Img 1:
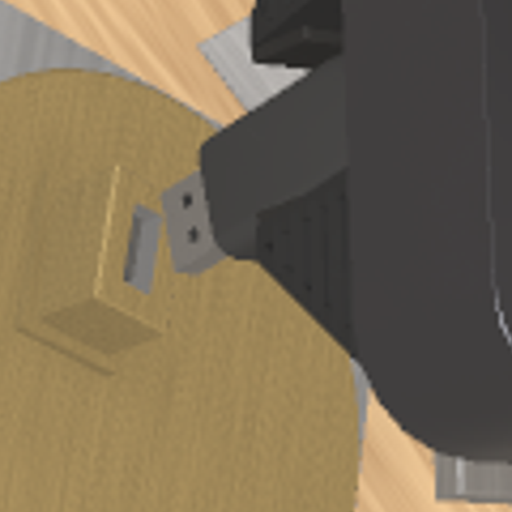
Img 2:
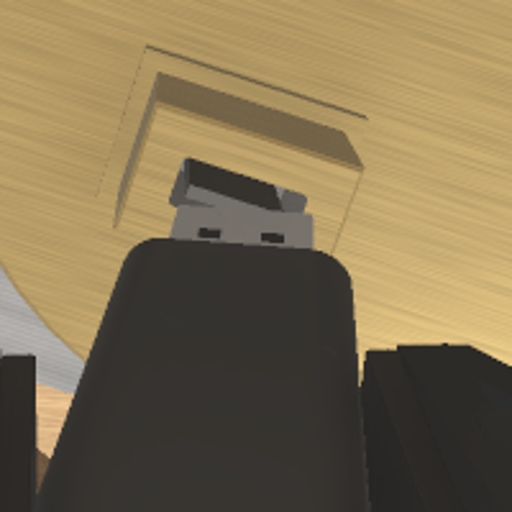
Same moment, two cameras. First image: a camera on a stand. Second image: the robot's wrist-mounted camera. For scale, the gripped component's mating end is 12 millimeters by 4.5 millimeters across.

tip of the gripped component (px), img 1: (178, 234)
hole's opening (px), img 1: (142, 248)
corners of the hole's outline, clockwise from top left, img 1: (135, 201), (162, 216), (150, 295), (122, 281)
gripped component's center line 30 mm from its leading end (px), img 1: (312, 149)
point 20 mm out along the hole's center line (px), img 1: (238, 211)
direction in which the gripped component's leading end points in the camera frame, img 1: [-0.62, 0.39, 0.69]
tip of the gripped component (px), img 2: (244, 231)
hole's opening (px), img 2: (237, 200)
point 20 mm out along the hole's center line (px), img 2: (252, 288)
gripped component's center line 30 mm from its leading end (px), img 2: (215, 436)
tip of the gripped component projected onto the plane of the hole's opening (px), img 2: (239, 201)
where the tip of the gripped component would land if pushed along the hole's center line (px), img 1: (141, 249)
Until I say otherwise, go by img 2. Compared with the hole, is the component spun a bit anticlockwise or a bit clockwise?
anticlockwise
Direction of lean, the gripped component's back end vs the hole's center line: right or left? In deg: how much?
left, 7.6°
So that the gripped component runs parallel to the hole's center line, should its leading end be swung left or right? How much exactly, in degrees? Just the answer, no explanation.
left, 7.6°
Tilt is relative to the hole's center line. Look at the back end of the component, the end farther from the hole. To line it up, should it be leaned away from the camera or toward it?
Toward it
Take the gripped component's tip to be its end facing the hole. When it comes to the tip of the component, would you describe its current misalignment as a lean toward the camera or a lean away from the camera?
Toward
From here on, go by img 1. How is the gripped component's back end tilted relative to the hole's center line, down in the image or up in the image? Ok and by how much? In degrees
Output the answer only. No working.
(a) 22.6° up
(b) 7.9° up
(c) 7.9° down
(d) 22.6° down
b
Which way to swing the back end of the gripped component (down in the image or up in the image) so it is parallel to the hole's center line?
down
